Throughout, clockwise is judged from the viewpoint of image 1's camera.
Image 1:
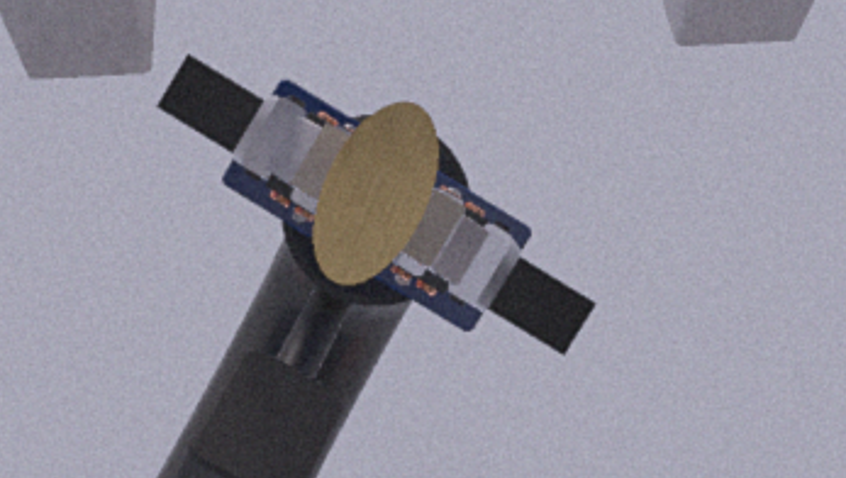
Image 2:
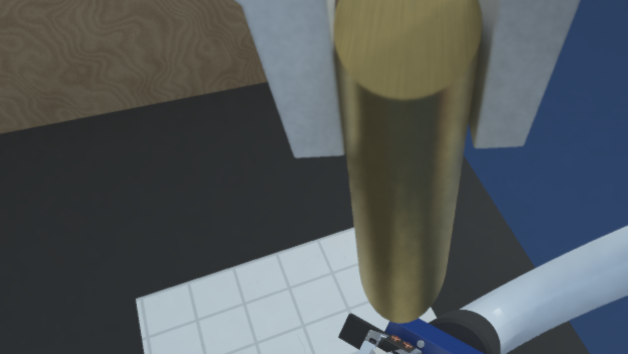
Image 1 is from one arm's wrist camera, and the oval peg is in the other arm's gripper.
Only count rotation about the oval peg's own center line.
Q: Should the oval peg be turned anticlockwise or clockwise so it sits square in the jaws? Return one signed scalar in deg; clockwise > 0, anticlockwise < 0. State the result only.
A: 7

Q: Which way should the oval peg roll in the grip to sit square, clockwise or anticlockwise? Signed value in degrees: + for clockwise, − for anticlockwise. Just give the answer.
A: 7
